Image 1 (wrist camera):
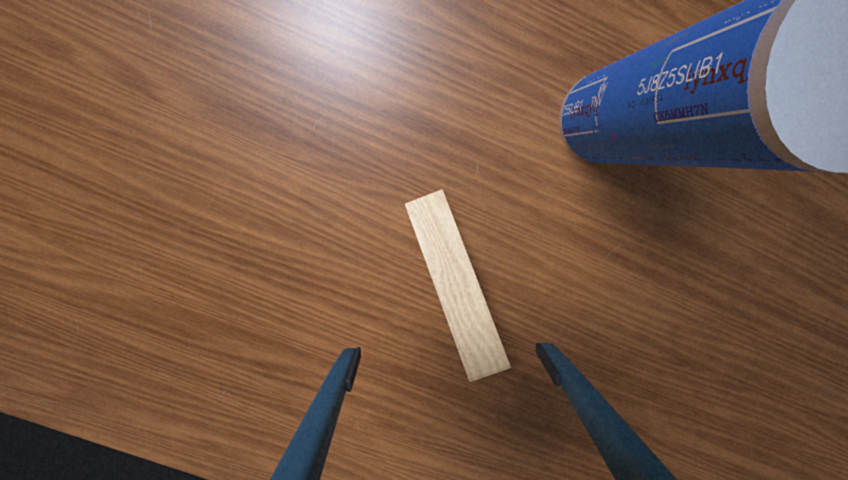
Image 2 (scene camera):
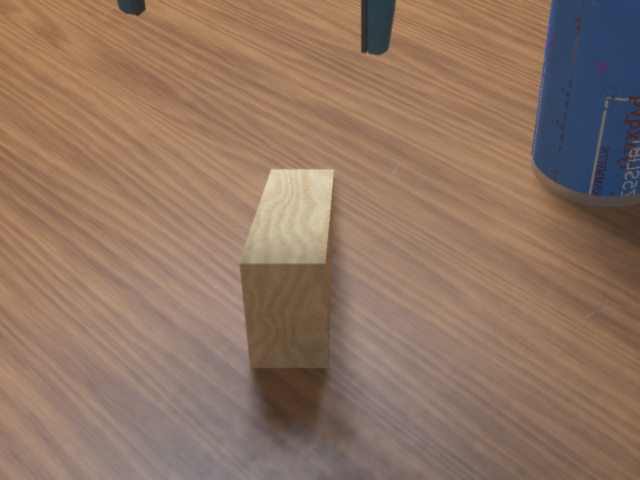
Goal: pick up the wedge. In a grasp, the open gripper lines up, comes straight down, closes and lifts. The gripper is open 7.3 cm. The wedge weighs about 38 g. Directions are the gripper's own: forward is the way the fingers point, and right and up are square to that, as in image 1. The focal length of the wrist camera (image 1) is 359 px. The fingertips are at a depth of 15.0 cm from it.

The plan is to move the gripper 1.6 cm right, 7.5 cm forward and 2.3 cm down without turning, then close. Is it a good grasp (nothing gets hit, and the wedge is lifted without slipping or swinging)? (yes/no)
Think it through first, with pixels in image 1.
Open fingertips: (407, 321) and (522, 318)
Their height above the table: 1.7 cm
Way in: clear.
The fingers overlap it by 2.1 cm from their tips.
Width at the pads: 2.7 cm
Once gripped, the pads press on it about 15° from head-on.
Weight: about 38 g
Center of mass: (462, 299), 1.4 cm horizontally from the middle of where it's gripped
The pads can hold that.
Answer: yes
